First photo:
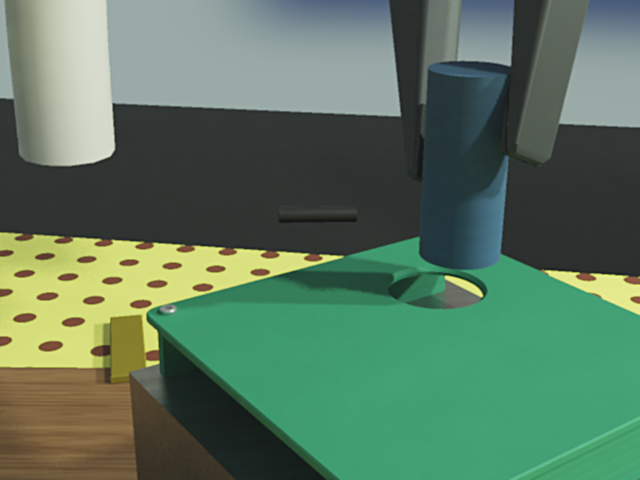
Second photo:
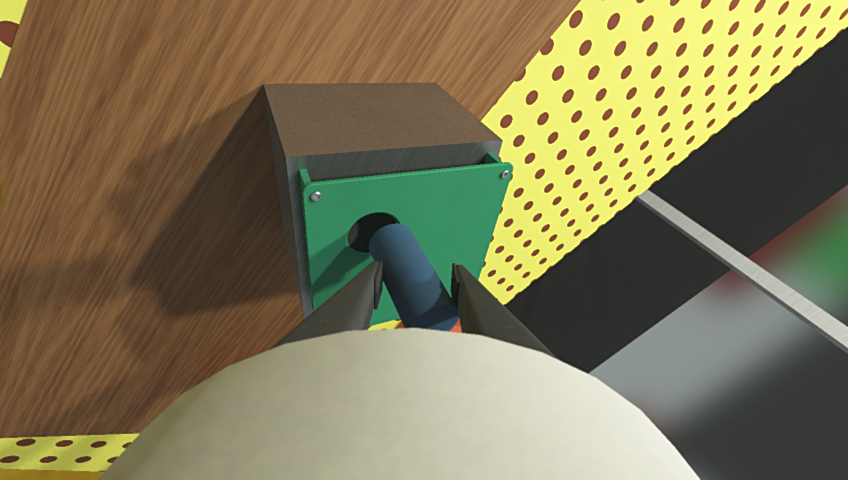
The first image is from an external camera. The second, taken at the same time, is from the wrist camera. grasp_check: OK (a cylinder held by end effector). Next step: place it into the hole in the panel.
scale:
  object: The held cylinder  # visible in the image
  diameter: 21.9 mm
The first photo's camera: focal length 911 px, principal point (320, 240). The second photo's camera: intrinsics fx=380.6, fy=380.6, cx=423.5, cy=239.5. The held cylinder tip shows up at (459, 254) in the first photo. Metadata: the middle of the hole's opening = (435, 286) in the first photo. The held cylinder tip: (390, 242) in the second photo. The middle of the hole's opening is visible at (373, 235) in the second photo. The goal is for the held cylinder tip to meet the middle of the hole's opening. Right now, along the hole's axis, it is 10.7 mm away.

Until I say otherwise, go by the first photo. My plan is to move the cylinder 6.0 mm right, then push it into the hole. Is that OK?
No. That move goes the wrong way. Move the cylinder 6.0 mm left. Then push it straight in.
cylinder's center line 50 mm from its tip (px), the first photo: (471, 70)
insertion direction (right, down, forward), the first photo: [-0.01, 0.93, 0.36]
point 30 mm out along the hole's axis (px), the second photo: (394, 277)
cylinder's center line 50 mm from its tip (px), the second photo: (433, 323)
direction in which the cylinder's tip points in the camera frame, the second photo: [-0.39, -0.63, 0.67]
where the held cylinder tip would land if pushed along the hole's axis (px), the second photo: (383, 228)
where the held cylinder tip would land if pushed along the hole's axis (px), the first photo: (456, 289)
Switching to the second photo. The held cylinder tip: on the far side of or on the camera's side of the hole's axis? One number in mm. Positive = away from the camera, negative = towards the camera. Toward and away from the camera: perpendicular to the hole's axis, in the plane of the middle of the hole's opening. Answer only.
-1.3
